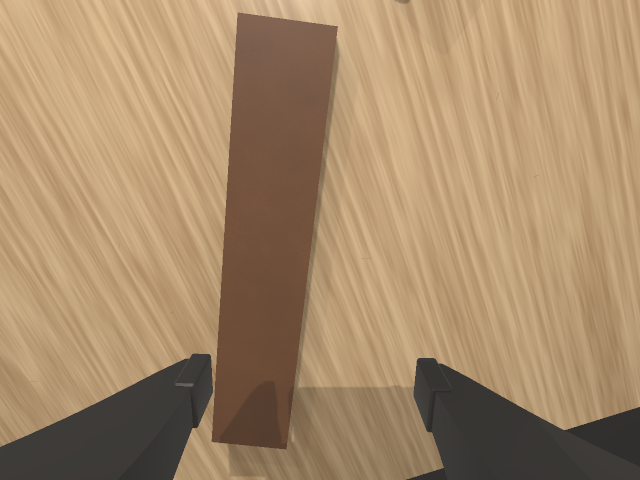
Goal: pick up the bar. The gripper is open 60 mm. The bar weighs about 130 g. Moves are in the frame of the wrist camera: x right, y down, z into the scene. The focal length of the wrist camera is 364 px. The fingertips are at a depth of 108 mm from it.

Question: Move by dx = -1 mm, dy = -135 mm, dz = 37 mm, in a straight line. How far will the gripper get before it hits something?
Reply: All the way

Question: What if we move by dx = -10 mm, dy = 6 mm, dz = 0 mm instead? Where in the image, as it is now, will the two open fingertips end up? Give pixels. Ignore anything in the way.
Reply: [177, 395] and [379, 398]

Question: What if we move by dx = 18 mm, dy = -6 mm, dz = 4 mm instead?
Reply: [276, 348] and [471, 352]

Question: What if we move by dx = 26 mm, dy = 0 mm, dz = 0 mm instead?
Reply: [301, 373] and [503, 377]

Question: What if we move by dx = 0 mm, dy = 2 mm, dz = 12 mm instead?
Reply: [223, 365] and [405, 368]
